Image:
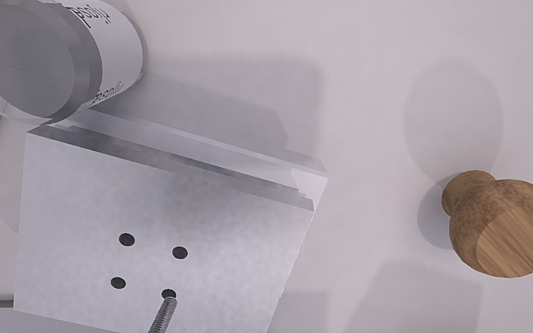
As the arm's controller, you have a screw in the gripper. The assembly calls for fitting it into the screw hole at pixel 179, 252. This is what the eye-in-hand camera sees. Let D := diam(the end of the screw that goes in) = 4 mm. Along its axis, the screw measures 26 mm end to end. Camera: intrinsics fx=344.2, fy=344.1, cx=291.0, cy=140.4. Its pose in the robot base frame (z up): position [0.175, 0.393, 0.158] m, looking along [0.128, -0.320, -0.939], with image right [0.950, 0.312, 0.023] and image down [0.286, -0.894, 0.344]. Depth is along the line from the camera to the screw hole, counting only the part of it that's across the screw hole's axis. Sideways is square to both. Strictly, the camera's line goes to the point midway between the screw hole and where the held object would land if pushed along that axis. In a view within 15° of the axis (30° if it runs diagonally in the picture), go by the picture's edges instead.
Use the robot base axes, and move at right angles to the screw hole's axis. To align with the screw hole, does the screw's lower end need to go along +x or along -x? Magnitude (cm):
-x, 0.21 cm

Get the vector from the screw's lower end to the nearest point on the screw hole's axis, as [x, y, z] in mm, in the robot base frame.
[-2.1, 8.2, 0.0]

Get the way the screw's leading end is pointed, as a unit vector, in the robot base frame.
[0.04, -0.10, -0.99]

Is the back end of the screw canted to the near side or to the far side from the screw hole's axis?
near side

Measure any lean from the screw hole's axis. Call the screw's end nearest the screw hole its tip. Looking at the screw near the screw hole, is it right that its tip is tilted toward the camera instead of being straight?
No

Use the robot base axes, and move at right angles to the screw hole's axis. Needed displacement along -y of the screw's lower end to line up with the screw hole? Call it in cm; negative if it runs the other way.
-0.82

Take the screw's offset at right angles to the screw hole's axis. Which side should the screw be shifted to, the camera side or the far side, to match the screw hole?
The camera side, 8.0 mm.

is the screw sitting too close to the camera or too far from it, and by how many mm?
too far from the camera, 8.0 mm

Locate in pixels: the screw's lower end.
[170, 302]

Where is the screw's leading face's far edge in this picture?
[168, 307]

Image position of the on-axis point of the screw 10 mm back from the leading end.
[158, 329]

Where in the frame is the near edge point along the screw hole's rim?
[182, 246]

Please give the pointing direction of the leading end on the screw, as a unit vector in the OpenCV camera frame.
[-0.02, -0.24, 0.97]

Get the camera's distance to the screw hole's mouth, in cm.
11.6 cm

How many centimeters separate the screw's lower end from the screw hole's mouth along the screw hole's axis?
1.08 cm

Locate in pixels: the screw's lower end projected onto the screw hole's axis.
[168, 278]

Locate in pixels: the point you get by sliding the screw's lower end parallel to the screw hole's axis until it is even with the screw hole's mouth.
[181, 275]

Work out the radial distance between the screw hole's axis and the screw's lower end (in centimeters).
0.85 cm
